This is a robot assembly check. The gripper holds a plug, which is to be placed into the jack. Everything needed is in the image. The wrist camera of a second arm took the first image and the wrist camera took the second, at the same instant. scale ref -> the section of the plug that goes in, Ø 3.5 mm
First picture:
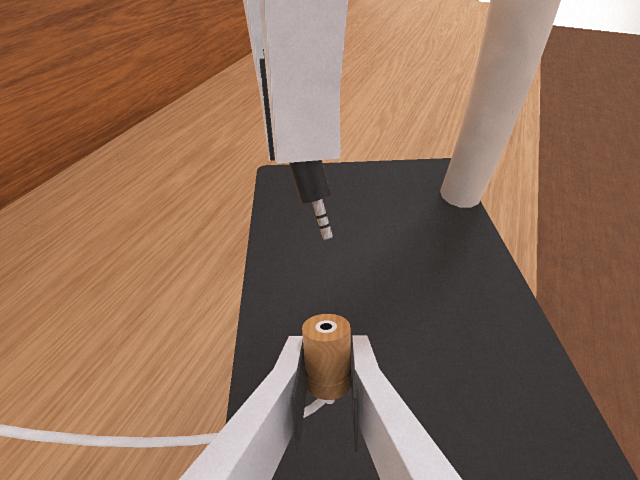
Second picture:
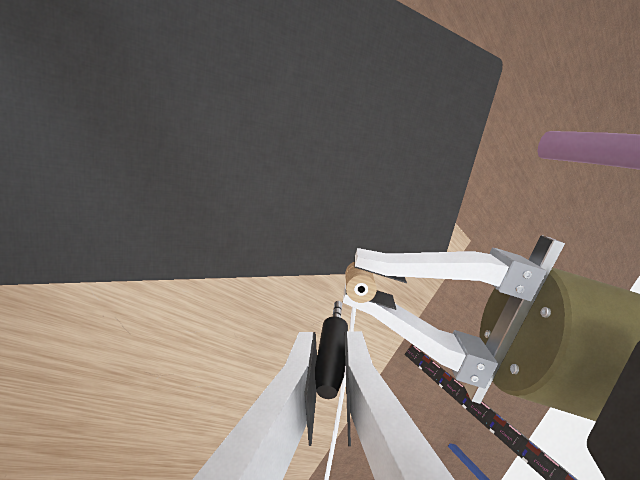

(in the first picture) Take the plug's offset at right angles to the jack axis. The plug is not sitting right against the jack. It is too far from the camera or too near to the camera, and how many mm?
Too far from the camera, by 12 mm.
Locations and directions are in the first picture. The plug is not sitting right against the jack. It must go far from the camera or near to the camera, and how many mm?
Near to the camera, by 12 mm.
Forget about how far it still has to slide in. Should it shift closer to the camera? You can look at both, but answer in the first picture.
Yes
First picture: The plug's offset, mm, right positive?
2 mm
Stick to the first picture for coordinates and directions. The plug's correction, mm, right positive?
-2 mm
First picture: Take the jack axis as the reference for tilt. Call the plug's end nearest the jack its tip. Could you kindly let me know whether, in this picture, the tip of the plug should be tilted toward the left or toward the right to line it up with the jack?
The tip should be tilted toward the left.
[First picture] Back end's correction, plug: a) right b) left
a
